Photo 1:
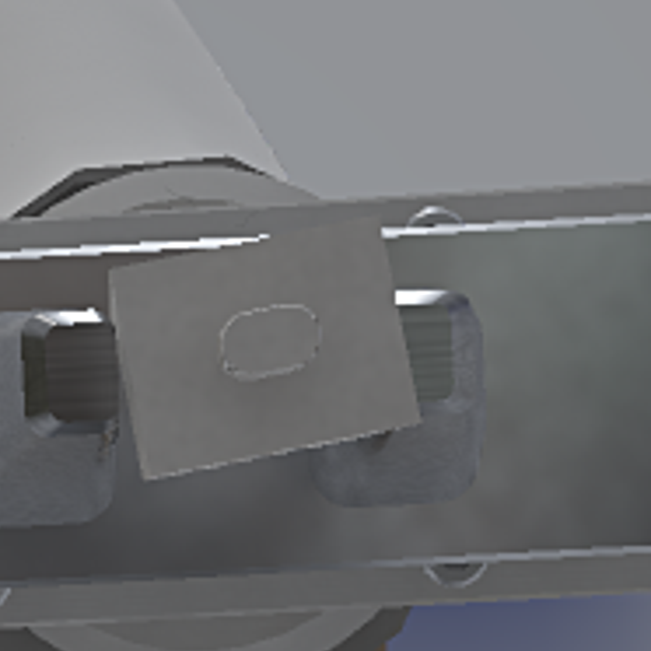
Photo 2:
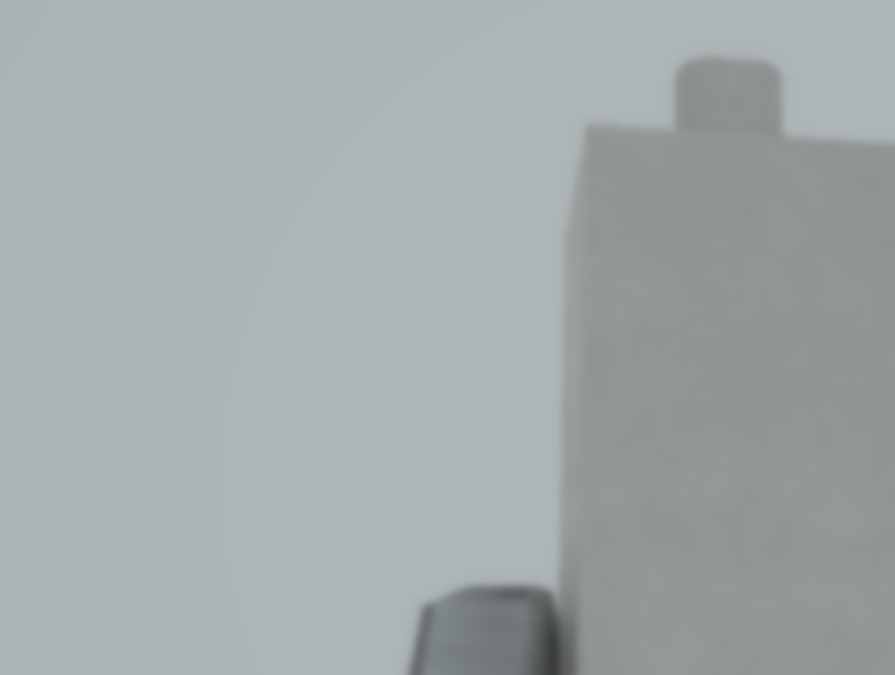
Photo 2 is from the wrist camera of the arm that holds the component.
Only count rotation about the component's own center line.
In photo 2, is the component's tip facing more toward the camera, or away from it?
Away
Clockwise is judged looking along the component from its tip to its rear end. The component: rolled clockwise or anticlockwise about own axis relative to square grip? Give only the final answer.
Anticlockwise
